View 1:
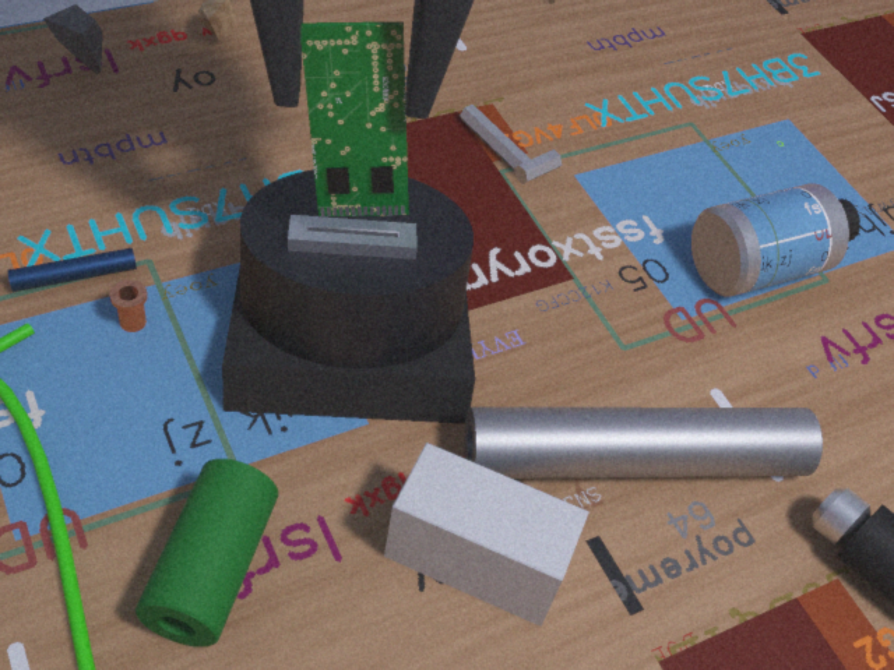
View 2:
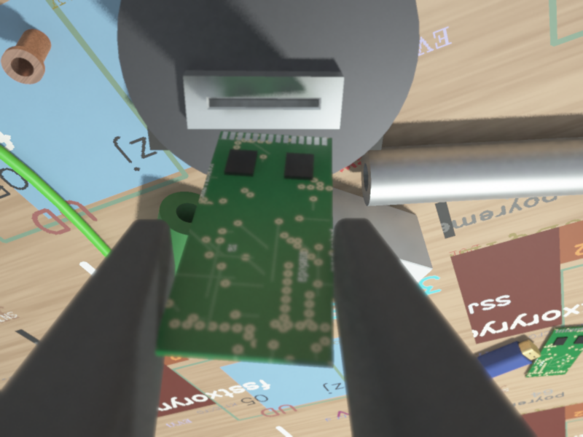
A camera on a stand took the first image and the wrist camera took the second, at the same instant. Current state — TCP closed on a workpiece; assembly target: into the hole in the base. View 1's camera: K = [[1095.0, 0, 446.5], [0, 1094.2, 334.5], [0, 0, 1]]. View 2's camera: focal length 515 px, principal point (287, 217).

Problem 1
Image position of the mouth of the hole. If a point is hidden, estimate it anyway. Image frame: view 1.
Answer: (353, 231)
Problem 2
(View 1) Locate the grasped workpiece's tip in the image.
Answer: (363, 214)
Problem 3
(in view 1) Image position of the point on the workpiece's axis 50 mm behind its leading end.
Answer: (355, 81)
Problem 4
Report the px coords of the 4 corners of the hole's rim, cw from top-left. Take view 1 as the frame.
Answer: (308, 225), (398, 232), (398, 236), (307, 230)
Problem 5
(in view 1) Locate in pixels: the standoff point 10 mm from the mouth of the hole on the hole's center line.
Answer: (355, 205)
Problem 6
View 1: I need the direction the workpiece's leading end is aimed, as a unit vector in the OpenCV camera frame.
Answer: [0.00, 0.71, 0.71]
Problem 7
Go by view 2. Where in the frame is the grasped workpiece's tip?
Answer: (276, 136)
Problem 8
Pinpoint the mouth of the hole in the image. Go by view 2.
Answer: (264, 103)
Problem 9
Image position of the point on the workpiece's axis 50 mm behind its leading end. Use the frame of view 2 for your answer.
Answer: (255, 273)
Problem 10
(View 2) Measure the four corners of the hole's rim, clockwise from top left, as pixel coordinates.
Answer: (208, 98), (319, 99), (319, 108), (208, 107)
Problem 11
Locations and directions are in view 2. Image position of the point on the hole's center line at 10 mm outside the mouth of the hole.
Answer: (265, 117)
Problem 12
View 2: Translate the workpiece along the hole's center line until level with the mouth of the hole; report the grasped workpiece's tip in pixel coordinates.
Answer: (274, 121)
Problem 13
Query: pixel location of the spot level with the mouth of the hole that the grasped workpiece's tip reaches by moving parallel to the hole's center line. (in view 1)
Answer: (361, 240)
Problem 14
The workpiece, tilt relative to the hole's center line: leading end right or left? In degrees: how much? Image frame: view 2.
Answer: right, 7.2 deg
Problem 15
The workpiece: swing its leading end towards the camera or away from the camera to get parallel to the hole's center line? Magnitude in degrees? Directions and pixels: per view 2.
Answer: away, 6.0 deg
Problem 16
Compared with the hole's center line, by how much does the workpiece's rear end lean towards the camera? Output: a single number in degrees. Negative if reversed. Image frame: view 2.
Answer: -6.0
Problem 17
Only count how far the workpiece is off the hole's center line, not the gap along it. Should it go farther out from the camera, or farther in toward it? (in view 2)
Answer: Farther in toward the camera, 5 mm.
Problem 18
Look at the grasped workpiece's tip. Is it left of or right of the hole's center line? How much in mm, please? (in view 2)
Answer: right, 3 mm
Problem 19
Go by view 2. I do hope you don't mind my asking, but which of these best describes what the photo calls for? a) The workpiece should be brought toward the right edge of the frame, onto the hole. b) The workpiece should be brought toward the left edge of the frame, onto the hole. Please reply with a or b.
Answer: b
